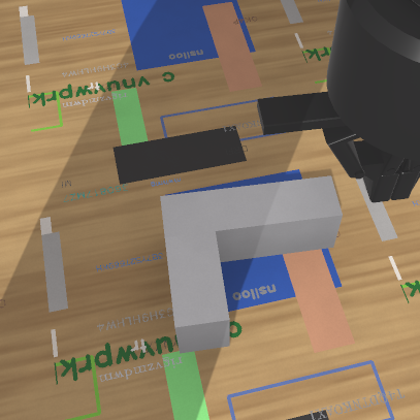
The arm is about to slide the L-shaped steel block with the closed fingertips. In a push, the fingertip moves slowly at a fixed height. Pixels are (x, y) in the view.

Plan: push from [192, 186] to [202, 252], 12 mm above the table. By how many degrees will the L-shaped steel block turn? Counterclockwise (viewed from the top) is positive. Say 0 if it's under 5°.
15
